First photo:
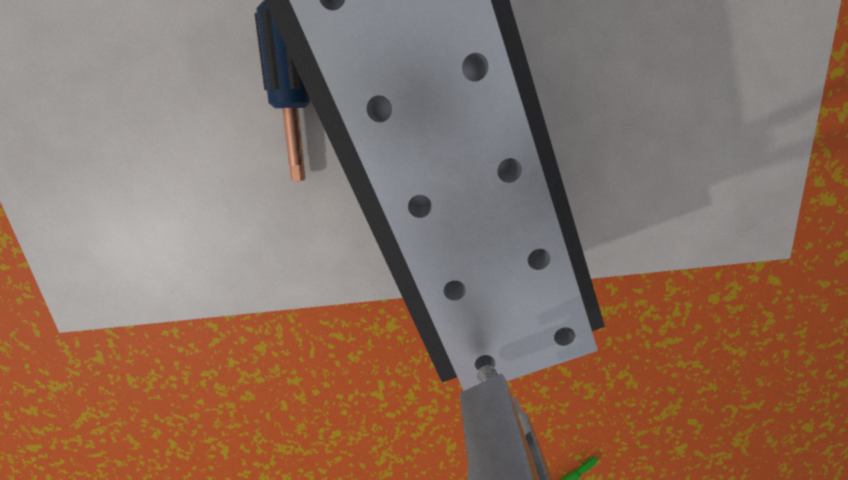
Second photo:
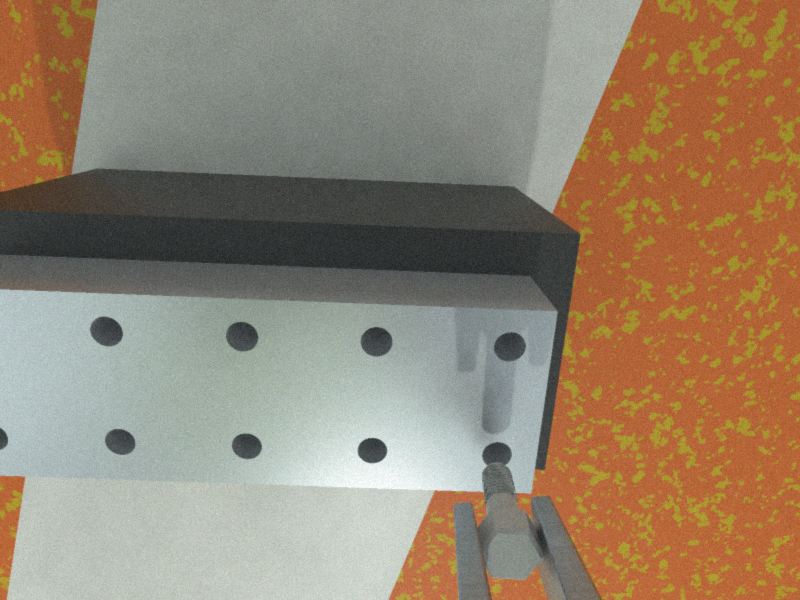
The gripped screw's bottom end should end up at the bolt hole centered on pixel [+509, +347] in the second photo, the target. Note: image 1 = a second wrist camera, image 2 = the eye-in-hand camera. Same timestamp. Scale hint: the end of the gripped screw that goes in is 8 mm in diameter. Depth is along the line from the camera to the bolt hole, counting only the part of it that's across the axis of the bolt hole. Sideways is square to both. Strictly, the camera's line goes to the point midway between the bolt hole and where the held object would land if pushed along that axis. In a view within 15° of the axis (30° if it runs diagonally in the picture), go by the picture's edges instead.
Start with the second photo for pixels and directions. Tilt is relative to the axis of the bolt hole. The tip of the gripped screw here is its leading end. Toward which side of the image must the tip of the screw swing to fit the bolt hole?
Left
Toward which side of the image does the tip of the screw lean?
Right
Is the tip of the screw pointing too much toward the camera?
No
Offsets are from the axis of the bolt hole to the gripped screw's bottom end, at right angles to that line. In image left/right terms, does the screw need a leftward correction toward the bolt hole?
No
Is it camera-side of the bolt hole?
No.
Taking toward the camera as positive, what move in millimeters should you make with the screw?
29 mm
